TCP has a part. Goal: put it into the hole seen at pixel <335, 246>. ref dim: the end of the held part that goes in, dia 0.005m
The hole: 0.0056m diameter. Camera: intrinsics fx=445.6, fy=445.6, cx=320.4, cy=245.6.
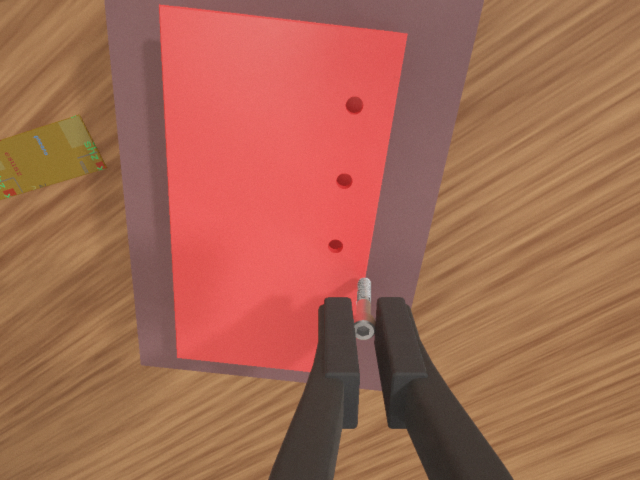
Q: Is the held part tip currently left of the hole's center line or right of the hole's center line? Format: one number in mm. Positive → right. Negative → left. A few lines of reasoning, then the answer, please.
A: Leading end at [364, 282], hole at [335, 246]
Gap along the axis ≈ 4.4 mm
Pushed straight in, it lands at [363, 276]
Its miss has a component of 26.9 px right
Scale that way ≈ 2.67 px/mm
Offset = 26.9 / 2.67 = 10.1 mm
So: 10.1

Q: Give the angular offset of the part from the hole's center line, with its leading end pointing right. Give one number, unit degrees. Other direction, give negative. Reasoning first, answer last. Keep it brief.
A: Leading end at [364, 282]
20 mm back along its center line: [363, 314]
If it were straight, that would be at [367, 314]
The difference has a component of 3.7 px left
At about 3.02 px/mm, that's 3.7 / 3.02 = 1.2 mm
Its rear end leans asin(1.2 / 20) = 3° that way, so its leading end points right
So: 3

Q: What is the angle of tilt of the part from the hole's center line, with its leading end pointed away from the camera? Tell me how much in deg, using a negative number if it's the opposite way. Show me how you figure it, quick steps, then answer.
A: Leading end at [364, 282]
20 mm back along its center line: [363, 314]
If it were straight, that would be at [367, 314]
The difference has a component of 0.3 px farther from the camera
At about 2.48 px/mm, that's 0.3 / 2.48 = 0.1 mm
Its rear end leans asin(0.1 / 20) = 0° that way
So: 0

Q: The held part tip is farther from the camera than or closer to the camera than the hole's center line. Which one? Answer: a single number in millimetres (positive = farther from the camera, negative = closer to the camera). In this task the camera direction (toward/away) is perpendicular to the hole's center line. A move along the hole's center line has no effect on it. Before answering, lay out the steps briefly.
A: Leading end at [364, 282], hole at [335, 246]
Gap along the axis ≈ 4.4 mm
Pushed straight in, it lands at [363, 276]
Its miss has a component of 31.5 px farther from the camera
Scale that way ≈ 2.34 px/mm
Offset = 31.5 / 2.34 = 13.5 mm
So: 13.5
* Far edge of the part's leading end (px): [364, 288]
